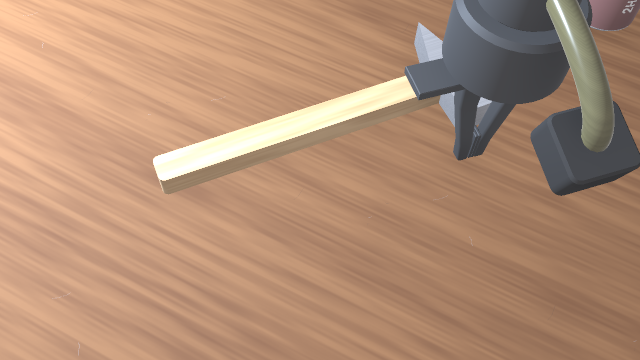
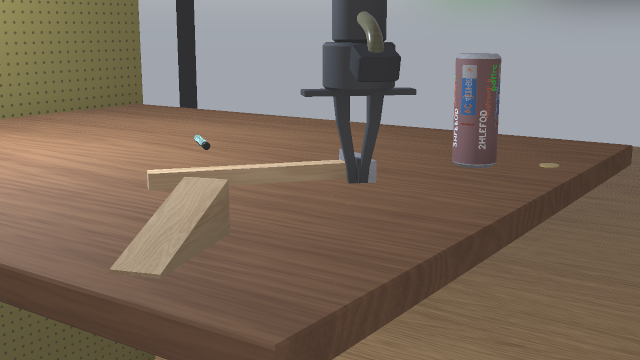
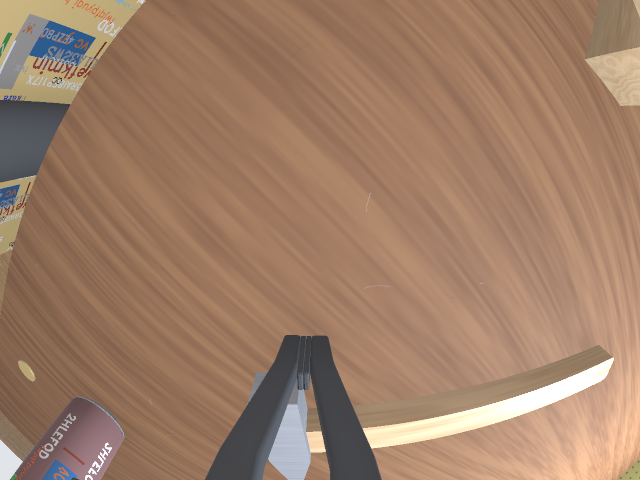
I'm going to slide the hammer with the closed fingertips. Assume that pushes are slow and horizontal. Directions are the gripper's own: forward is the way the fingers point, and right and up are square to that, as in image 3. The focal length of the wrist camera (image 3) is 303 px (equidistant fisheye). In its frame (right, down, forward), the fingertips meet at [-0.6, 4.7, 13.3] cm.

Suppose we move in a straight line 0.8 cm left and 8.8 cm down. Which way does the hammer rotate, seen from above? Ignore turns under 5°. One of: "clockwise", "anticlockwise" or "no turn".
anticlockwise
